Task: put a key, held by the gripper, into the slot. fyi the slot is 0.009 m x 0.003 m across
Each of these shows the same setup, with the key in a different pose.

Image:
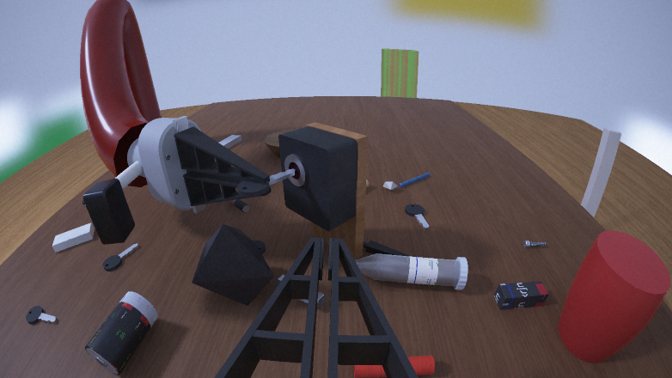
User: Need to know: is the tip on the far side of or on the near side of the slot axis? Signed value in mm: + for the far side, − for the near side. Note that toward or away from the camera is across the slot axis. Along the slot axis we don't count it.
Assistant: 0.0

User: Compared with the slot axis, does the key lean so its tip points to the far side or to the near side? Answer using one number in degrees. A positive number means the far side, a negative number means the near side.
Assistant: 0.1

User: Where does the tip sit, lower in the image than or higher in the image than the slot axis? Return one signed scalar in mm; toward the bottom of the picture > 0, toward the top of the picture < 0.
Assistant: -0.1

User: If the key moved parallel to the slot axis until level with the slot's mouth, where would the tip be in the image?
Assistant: (294, 170)

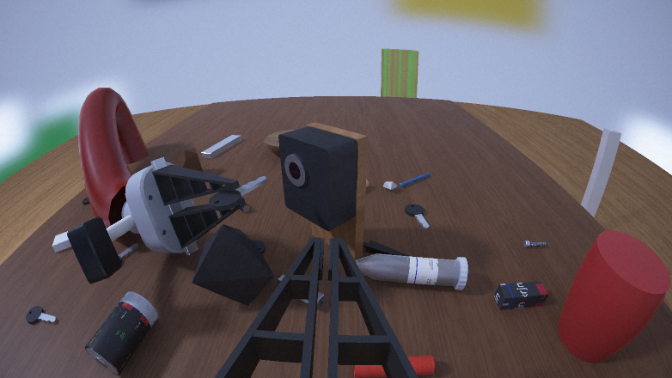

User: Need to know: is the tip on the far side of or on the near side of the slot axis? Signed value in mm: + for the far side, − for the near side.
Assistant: 5.7

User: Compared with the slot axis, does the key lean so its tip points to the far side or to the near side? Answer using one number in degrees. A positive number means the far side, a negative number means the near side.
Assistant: 6.2

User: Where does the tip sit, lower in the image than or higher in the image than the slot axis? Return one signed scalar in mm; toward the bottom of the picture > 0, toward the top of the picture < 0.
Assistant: -3.1

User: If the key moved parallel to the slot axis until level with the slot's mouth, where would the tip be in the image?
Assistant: (289, 168)

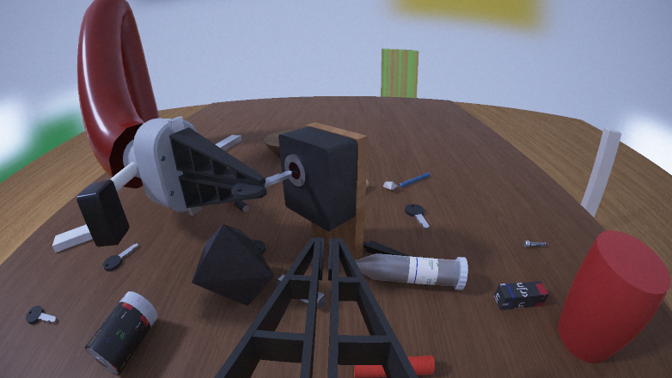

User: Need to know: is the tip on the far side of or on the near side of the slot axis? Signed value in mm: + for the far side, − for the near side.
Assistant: -2.4

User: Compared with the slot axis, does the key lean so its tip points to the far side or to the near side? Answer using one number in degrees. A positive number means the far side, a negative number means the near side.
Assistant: 0.1

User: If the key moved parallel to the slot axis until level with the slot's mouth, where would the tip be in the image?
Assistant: (296, 170)

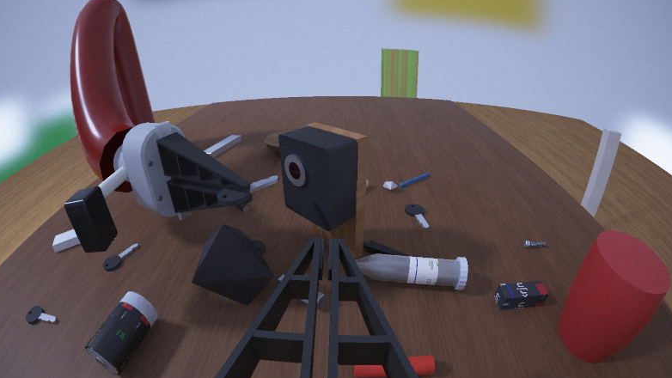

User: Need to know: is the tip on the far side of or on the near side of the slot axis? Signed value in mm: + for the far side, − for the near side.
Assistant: 0.0

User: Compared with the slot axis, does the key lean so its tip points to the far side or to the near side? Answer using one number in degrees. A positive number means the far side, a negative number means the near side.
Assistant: 0.0

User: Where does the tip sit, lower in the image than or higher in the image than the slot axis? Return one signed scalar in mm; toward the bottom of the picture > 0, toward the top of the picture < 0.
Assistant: 0.0

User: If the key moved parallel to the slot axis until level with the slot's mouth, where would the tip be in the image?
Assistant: (294, 170)

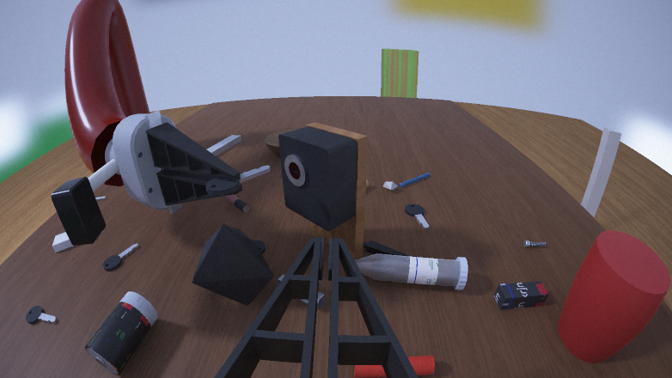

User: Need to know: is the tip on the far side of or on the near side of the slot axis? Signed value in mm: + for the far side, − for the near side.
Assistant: -5.9

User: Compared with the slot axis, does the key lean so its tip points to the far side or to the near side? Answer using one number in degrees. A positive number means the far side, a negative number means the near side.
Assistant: 0.0

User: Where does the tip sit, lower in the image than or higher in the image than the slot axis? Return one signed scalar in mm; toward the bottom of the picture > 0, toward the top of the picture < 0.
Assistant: -9.5

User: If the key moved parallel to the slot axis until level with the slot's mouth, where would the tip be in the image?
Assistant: (294, 158)

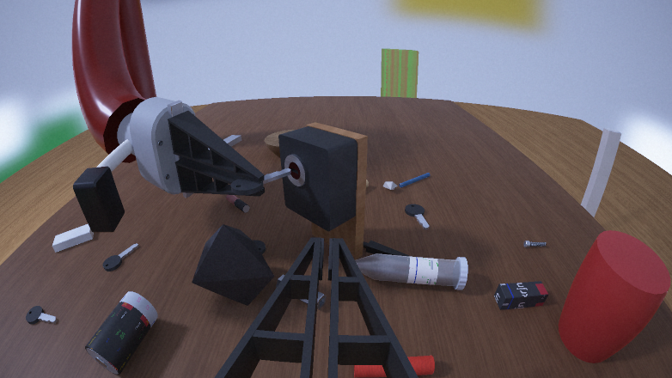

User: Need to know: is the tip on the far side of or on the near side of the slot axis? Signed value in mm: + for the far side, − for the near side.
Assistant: -0.7

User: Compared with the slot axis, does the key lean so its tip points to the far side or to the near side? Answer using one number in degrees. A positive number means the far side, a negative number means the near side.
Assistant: -0.4

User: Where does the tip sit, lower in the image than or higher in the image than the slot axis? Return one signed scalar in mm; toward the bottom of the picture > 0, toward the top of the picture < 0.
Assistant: -1.6

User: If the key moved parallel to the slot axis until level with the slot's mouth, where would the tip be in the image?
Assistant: (294, 168)

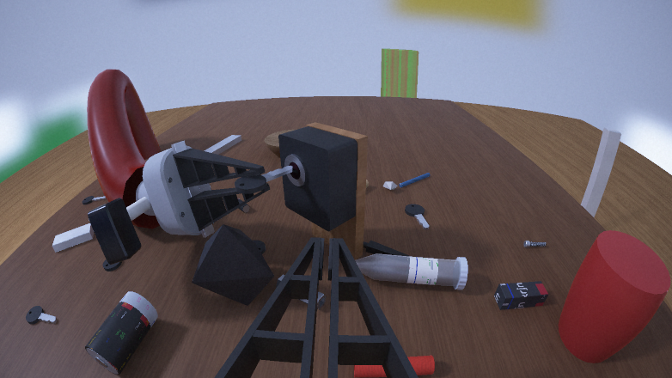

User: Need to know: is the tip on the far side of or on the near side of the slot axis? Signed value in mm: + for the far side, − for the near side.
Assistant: 1.1

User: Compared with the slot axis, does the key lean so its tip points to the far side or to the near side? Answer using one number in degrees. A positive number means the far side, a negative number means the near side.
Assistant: 0.0

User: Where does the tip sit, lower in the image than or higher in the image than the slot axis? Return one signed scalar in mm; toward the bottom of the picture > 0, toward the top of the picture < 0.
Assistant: -3.2

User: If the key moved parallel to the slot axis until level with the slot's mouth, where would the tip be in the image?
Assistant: (292, 167)

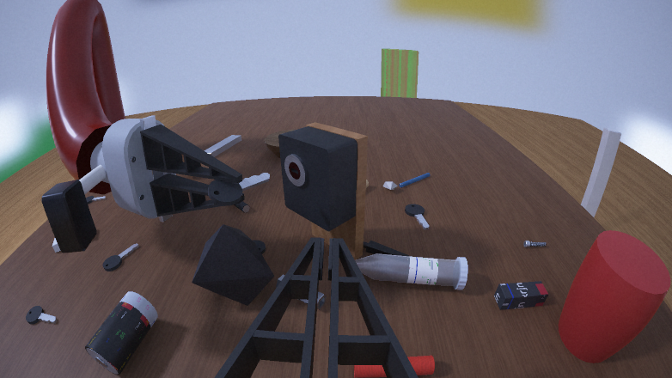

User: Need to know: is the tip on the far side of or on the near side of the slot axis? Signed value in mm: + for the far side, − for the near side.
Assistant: -2.5

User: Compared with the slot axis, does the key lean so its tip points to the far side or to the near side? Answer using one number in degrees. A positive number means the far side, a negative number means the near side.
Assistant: 7.4

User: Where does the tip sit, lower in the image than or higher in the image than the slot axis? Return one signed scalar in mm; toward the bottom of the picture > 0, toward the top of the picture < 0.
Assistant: -4.2

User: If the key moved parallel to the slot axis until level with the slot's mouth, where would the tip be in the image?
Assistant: (294, 165)
